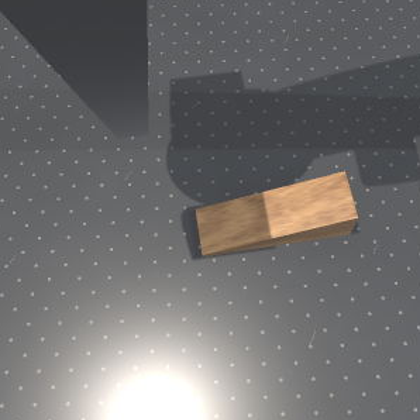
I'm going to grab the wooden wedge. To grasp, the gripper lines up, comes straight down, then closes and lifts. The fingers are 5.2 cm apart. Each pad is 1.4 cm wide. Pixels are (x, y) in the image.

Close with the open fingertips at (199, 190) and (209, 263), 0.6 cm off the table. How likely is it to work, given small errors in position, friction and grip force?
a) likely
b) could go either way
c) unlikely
b
